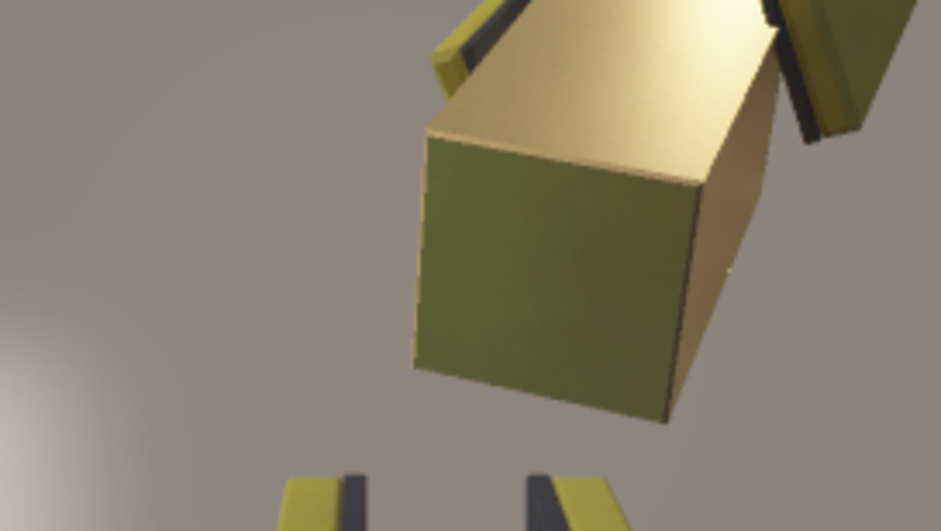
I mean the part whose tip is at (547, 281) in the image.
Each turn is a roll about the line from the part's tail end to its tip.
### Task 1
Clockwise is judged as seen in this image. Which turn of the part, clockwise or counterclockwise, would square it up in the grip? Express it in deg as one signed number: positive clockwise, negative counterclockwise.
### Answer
-26
